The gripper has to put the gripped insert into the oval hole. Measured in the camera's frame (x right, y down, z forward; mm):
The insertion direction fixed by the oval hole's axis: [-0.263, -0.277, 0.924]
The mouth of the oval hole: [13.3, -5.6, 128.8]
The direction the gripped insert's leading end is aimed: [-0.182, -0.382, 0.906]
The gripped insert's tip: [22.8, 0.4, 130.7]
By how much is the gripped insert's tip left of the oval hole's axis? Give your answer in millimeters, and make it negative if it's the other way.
-9.1
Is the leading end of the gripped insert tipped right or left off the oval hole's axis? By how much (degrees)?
5° right
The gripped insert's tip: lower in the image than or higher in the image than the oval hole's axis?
Lower
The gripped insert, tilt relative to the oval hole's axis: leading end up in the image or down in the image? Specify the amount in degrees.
6° up
